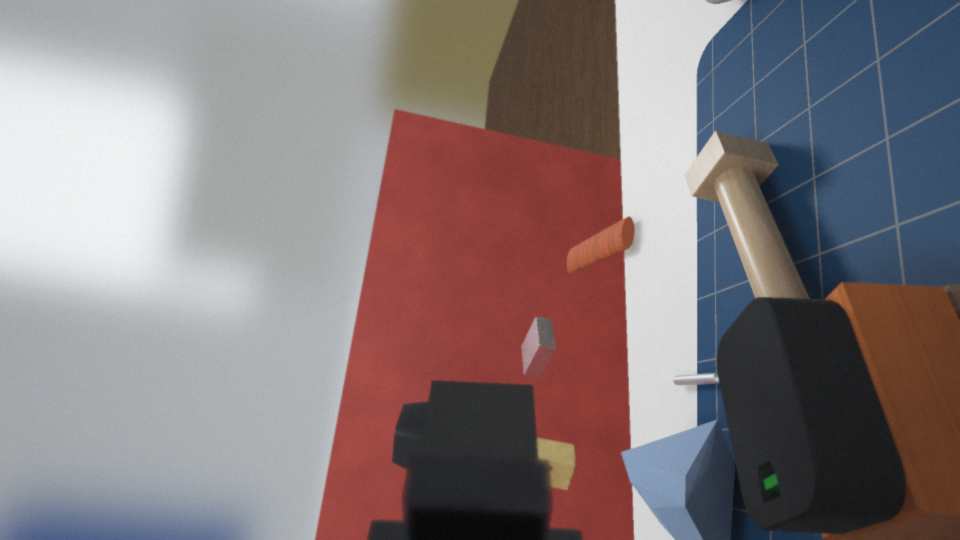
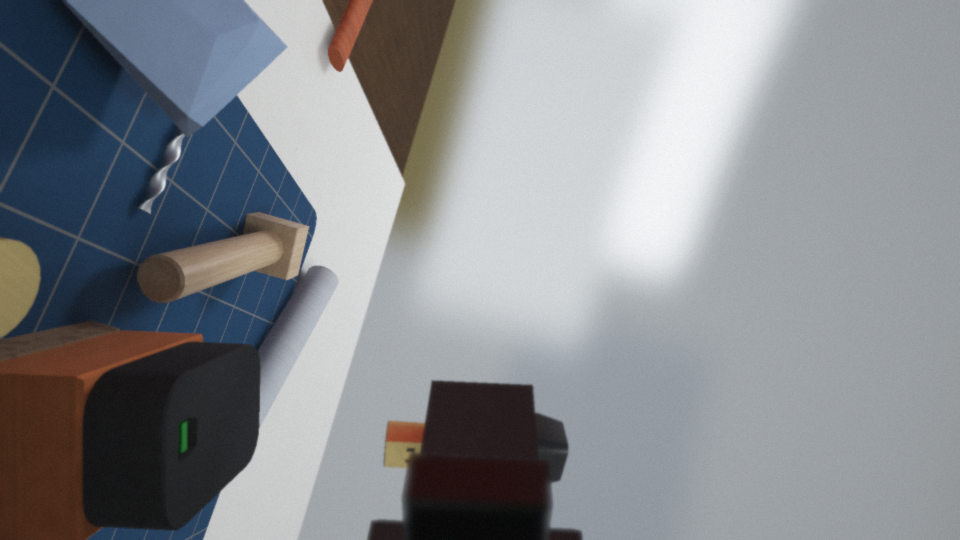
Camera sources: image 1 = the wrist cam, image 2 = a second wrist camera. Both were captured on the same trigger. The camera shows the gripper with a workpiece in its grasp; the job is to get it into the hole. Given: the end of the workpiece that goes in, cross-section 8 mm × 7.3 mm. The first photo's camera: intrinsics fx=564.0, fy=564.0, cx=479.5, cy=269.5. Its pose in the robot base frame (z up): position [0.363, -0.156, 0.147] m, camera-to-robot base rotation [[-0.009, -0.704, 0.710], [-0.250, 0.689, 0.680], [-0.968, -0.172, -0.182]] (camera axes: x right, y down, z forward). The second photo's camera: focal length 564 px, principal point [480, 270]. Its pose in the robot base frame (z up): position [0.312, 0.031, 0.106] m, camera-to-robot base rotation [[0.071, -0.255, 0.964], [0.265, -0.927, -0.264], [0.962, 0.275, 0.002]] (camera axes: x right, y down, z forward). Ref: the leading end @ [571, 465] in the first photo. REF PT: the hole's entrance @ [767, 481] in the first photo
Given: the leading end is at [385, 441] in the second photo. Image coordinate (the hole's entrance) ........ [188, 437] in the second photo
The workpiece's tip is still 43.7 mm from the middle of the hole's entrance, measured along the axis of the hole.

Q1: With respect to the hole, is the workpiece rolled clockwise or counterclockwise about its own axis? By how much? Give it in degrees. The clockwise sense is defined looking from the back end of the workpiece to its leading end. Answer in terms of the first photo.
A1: Counterclockwise, 26 degrees
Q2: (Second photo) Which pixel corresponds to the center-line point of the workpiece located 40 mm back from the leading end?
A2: [559, 450]
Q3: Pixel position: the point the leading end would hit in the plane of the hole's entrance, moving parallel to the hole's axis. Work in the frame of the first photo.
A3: [764, 474]
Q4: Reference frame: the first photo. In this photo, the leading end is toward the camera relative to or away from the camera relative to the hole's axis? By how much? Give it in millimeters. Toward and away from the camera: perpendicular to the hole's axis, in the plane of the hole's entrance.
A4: Away, 0.9 mm
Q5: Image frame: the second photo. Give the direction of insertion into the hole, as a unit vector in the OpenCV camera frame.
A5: [-1.00, -0.04, 0.01]
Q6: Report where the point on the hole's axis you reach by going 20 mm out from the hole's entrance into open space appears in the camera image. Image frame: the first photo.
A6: [677, 477]
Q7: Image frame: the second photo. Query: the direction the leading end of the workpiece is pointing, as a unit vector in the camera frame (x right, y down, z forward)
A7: [-0.99, -0.09, -0.11]
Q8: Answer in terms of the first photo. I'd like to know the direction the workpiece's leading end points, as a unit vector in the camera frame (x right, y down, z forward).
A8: [0.98, 0.17, -0.04]
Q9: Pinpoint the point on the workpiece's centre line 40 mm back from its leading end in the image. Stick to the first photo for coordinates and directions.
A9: [399, 432]
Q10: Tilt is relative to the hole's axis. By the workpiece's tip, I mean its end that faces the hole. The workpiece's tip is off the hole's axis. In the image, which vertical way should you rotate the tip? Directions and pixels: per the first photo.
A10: Up
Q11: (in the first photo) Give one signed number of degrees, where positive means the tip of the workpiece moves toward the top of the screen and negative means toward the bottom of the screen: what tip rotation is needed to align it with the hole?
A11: 8
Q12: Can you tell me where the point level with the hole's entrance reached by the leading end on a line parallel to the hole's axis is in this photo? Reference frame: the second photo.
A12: [191, 432]
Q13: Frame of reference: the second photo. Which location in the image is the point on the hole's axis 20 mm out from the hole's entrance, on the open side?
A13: [277, 441]
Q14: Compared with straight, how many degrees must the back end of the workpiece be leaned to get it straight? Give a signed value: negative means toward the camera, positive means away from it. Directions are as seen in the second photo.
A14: -8°
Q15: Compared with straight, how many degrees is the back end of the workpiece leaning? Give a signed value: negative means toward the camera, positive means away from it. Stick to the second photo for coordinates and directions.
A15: +8°
